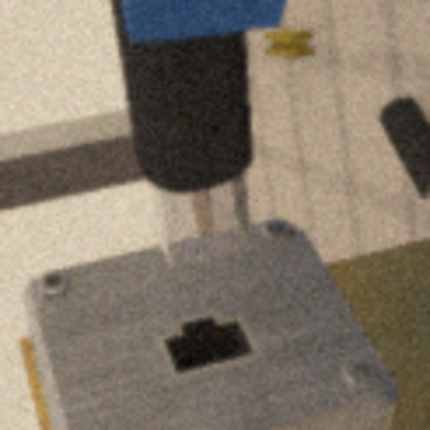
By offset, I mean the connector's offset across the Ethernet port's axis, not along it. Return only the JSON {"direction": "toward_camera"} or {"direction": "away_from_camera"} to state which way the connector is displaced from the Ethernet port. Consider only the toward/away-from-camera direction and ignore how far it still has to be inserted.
{"direction": "away_from_camera"}

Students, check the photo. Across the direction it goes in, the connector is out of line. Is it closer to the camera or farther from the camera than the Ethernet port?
Farther

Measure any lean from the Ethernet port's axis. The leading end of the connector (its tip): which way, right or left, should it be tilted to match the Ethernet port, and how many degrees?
Left, 4°

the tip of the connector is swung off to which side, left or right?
right

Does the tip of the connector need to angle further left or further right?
Further left
